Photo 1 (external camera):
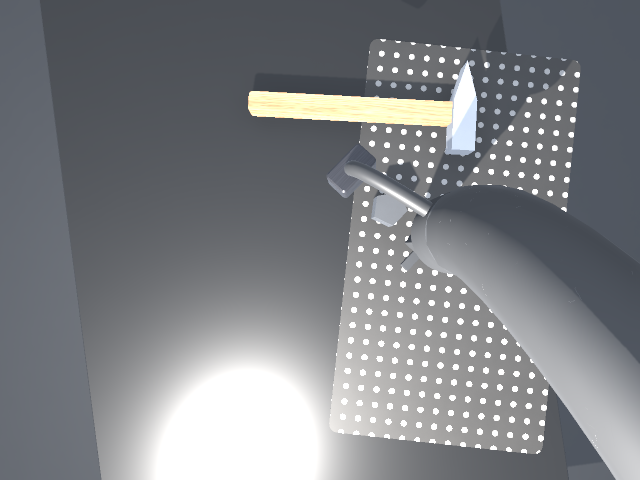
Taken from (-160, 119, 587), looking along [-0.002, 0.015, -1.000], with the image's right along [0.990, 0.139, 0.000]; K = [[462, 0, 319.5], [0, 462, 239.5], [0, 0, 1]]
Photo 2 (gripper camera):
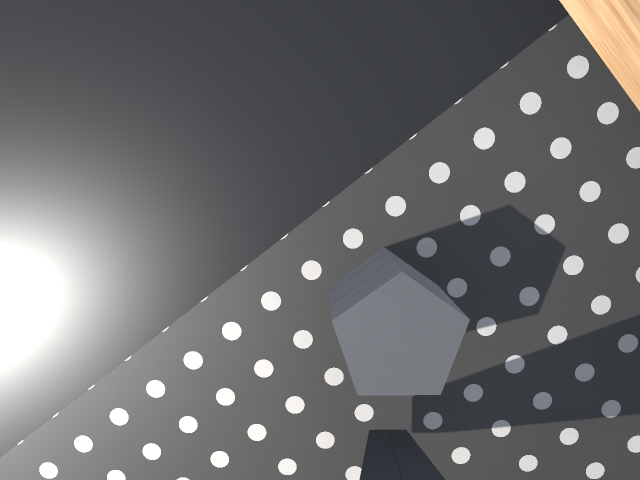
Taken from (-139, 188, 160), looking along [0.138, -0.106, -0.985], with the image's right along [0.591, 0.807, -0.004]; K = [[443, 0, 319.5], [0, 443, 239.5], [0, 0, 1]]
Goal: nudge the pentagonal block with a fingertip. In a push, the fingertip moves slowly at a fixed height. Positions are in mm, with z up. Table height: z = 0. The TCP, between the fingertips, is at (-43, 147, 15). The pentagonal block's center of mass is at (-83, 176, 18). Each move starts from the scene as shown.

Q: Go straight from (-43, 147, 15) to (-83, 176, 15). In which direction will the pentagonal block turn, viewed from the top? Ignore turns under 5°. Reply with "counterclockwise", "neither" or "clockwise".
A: neither

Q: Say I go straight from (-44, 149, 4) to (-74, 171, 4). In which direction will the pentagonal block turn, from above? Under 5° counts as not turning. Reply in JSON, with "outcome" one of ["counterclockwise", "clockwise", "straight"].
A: {"outcome": "straight"}

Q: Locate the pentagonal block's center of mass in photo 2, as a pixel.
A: (390, 319)

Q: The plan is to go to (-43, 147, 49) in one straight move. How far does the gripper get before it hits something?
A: All the way

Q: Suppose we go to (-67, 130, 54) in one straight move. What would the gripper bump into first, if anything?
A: Nothing

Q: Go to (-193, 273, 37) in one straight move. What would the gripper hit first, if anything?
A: The pentagonal block

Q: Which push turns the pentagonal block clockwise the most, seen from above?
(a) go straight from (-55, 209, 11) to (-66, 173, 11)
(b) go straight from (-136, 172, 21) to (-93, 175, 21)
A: (a)

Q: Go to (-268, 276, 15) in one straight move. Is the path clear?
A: No

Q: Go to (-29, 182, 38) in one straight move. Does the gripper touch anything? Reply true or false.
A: false
